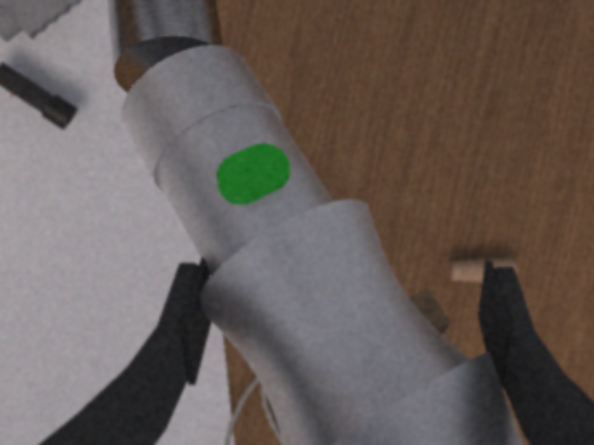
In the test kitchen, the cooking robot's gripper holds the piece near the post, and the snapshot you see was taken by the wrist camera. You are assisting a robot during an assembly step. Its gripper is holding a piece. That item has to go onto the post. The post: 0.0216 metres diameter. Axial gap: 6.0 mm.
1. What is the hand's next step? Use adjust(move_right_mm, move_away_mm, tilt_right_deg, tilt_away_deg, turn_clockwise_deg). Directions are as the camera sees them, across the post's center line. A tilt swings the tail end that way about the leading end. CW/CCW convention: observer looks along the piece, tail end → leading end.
adjust(-2.1, 0.5, -20, 1, 0)
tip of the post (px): [171, 71]
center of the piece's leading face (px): [185, 94]
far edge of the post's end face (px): [175, 102]
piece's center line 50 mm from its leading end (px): [318, 312]
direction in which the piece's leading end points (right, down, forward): [-0.52, -0.79, 0.32]
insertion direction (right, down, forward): [-0.19, -0.90, 0.39]
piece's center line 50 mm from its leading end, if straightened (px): [219, 347]
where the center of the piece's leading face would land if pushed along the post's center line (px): [182, 69]
